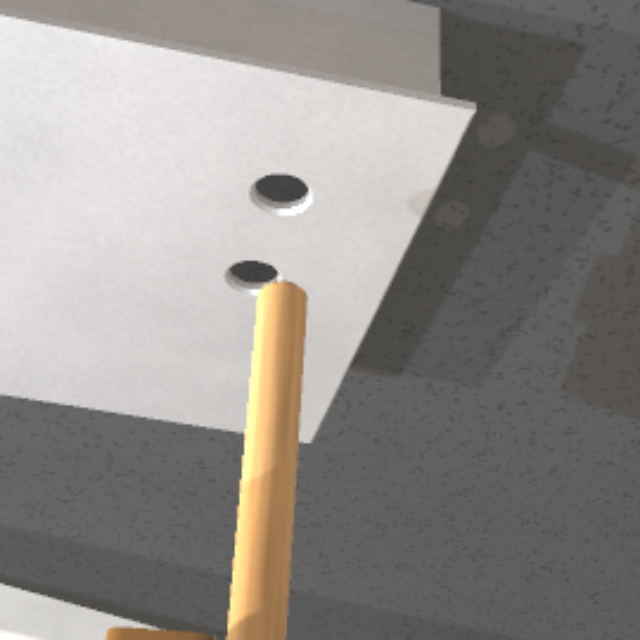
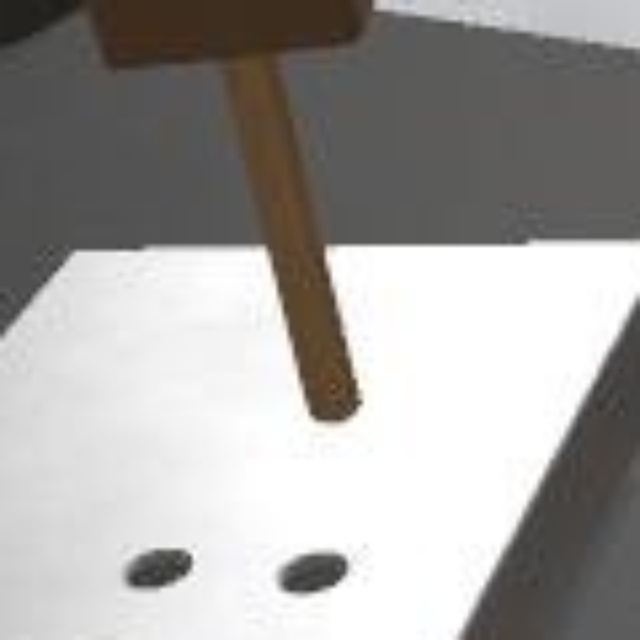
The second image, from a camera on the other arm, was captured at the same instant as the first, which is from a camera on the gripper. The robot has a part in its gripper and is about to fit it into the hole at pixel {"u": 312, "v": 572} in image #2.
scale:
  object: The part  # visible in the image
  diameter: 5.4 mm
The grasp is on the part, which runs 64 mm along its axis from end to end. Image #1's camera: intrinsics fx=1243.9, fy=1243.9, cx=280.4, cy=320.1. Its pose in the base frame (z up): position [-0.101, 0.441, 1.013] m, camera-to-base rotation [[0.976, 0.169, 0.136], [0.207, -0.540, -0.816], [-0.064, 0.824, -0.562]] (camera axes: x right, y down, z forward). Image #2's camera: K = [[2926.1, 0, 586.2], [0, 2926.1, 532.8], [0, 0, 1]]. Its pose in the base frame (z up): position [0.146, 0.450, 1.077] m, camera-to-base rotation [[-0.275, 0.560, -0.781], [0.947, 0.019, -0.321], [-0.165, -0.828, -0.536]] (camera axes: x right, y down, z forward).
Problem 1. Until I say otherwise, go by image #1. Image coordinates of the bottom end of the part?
(283, 290)
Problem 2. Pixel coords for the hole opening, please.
(281, 195)
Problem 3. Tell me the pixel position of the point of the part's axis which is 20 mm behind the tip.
(270, 452)
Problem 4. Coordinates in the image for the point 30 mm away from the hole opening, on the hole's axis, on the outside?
(263, 405)
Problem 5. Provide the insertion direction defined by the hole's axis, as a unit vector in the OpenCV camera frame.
[0.06, -0.82, 0.56]
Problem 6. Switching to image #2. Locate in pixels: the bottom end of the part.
(336, 414)
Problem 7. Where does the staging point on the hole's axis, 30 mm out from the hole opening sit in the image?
(247, 323)
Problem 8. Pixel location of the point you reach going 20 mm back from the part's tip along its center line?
(293, 238)
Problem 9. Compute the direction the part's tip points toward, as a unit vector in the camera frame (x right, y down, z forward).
[0.17, 0.83, 0.54]
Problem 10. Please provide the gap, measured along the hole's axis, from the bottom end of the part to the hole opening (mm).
19.4
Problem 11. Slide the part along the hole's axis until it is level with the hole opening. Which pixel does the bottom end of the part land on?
(376, 574)
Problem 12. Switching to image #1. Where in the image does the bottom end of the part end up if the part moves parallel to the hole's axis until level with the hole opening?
(293, 157)
